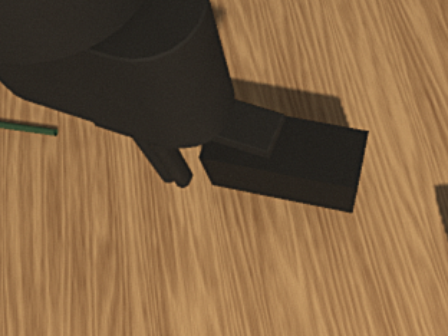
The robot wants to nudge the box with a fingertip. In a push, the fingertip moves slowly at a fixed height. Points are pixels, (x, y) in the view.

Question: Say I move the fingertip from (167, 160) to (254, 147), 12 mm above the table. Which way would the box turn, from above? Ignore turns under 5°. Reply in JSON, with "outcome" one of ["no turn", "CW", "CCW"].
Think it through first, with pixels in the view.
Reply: In the view, it goes mostly right.
The center of mass is at (286, 159). Projected to the push's height, it's at (287, 166).
The push's line passes above the center of mass.
Pushing right, above the center of mass, turns it clockwise.
Answer: {"outcome": "CW"}
